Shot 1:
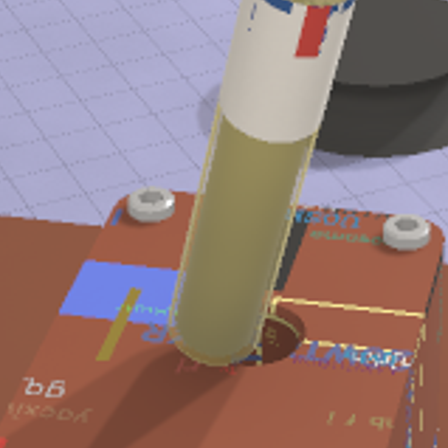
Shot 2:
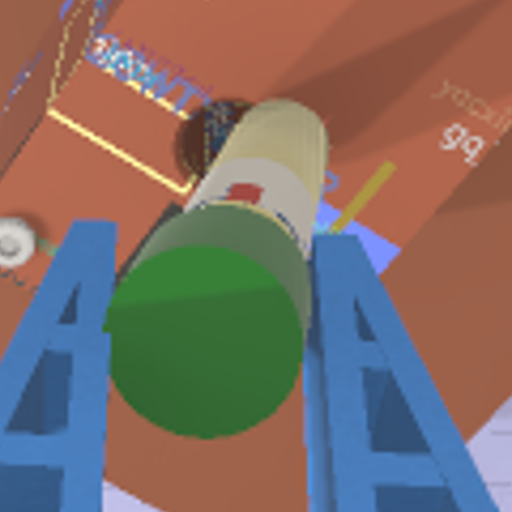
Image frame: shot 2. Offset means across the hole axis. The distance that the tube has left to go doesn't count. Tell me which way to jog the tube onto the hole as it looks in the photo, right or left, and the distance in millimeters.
Left, 6 millimeters
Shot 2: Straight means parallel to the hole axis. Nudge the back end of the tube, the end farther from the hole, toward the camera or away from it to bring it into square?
Away from it
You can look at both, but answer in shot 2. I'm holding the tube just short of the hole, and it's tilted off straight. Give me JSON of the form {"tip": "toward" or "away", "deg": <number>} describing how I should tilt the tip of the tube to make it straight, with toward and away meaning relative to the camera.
{"tip": "toward", "deg": 17}
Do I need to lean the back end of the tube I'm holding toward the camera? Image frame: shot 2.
No.
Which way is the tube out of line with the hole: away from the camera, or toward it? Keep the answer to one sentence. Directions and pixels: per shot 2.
It is out of line toward the camera.
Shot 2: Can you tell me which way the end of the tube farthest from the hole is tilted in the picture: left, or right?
Left
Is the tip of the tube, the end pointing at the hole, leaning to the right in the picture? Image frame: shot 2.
Yes
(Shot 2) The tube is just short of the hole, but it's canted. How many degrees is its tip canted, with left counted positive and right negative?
-5°
